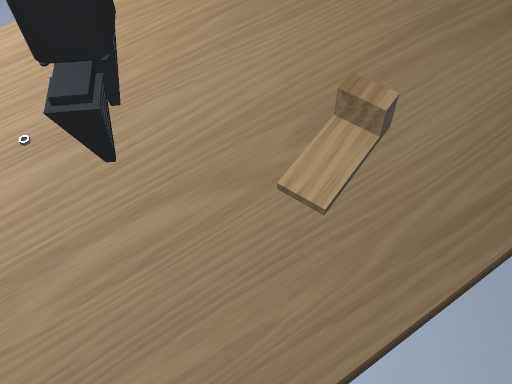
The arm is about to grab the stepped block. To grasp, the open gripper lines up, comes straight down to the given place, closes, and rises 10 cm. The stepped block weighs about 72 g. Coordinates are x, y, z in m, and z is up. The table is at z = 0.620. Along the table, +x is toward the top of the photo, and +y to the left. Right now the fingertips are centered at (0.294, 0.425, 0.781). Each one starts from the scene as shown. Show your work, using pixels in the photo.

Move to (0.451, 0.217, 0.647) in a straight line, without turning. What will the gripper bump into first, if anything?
Path of the gripper's tip: (113, 131) to (377, 95)
Height above the table: 0.161 m to 0.027 m
After 0.249 m, a finger hits the stepped block at (349, 82).
Answer: The stepped block

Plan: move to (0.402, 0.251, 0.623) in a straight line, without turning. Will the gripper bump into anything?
Path of the gripper's tip: (113, 131) to (344, 149)
Height above the table: 0.161 m to 0.003 m
After 0.248 m, a finger hits the stepped block at (339, 167).
Answer: Yes
